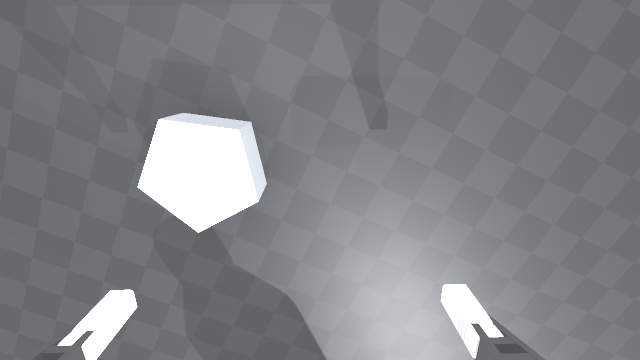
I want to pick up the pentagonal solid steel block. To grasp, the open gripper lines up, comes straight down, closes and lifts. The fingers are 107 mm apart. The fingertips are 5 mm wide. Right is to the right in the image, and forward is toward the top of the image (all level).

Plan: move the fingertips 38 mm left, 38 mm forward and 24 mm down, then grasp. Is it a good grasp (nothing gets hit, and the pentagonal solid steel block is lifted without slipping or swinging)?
No.

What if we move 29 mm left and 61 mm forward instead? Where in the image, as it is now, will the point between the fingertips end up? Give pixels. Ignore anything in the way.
[181, 119]

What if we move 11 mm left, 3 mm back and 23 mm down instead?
[268, 266]
